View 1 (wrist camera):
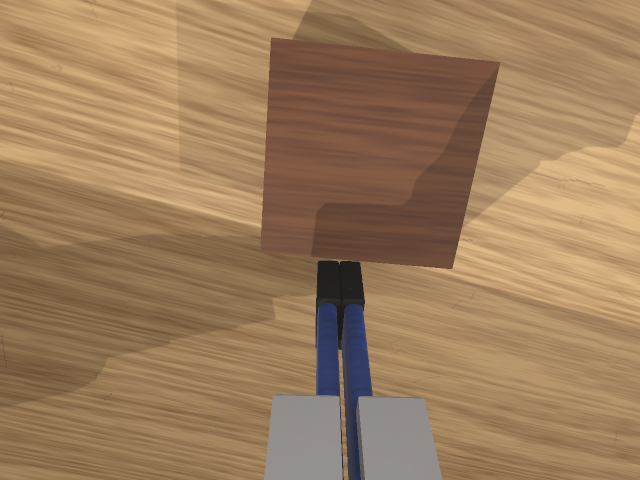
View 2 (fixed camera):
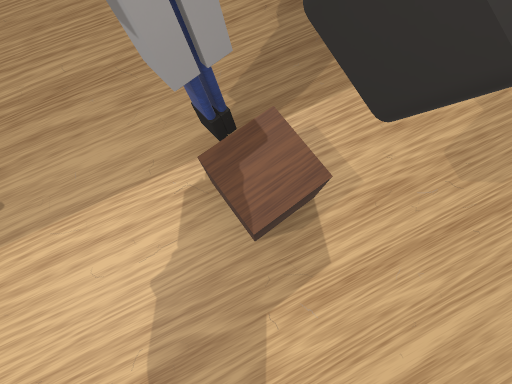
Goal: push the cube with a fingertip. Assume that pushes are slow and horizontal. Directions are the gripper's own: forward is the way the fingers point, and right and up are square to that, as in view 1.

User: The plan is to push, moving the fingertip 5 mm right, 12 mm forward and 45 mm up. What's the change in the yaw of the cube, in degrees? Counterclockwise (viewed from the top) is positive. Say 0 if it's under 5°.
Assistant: 0
